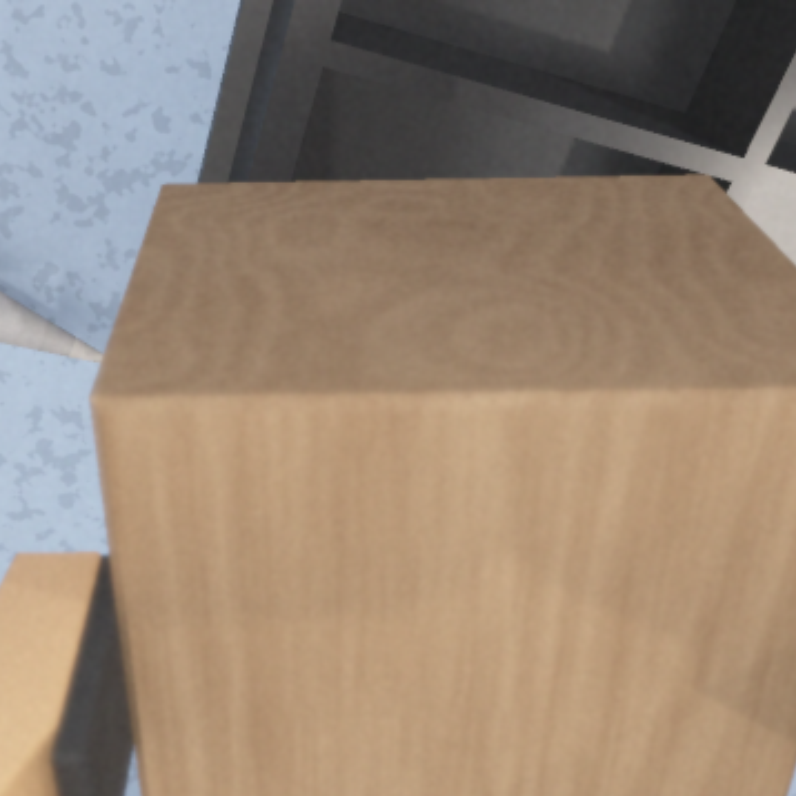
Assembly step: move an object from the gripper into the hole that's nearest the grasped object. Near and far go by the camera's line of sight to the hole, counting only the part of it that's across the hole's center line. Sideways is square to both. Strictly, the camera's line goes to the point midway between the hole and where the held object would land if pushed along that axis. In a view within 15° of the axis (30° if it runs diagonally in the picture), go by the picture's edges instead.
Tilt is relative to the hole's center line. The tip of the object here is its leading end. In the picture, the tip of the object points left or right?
right
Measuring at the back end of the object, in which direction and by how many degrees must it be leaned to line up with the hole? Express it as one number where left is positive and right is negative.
-4°
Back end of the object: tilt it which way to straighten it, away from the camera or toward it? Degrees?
Away from the camera, 3°
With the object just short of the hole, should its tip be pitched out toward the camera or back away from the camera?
Out toward the camera
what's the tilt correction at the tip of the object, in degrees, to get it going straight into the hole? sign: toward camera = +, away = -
+3°
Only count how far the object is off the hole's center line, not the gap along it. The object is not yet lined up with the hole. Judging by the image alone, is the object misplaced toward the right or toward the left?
Toward the left
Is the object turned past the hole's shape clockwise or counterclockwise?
counterclockwise
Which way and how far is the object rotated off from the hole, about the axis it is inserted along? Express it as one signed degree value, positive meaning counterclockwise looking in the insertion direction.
+17°
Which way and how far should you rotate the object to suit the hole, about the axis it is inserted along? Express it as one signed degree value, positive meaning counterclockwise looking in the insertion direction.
-17°
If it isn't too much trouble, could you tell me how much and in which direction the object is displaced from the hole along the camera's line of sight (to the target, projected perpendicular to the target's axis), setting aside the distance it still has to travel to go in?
7.0 mm toward the camera
